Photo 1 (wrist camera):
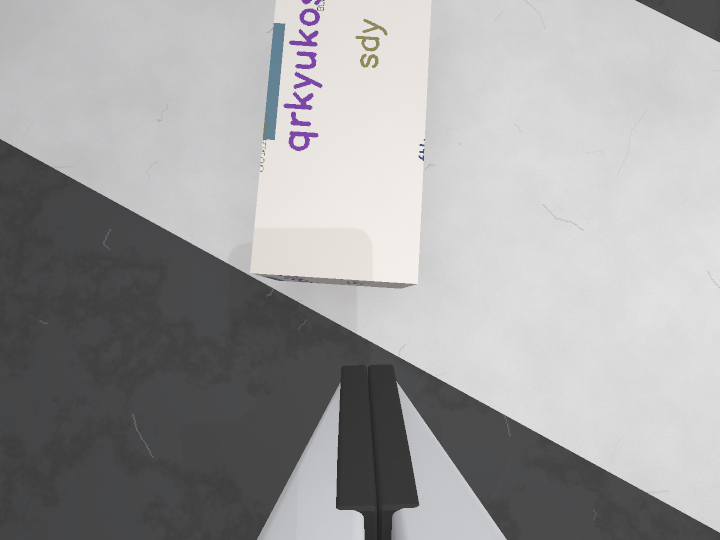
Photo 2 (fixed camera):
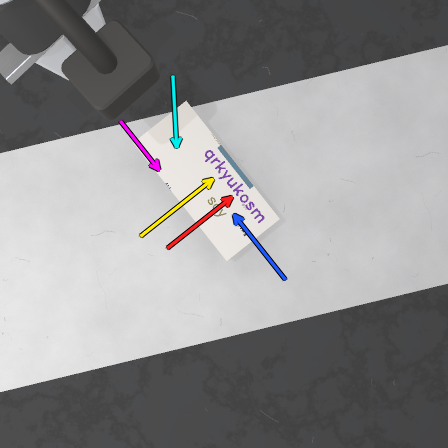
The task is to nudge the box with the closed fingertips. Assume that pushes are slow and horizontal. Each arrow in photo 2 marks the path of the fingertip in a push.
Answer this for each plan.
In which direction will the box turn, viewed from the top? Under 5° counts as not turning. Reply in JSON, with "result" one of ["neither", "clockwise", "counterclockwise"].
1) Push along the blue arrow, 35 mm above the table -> {"result": "neither"}
